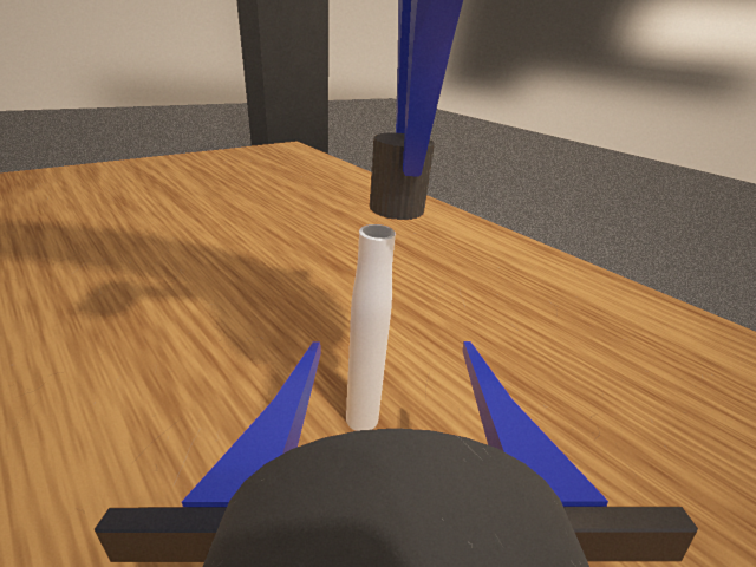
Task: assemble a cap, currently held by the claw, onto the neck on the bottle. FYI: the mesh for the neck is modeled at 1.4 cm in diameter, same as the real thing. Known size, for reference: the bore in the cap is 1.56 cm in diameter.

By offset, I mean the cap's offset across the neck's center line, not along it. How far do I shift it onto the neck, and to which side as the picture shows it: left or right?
6.5 mm to the left
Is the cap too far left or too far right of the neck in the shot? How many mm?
Right, 6.5 mm
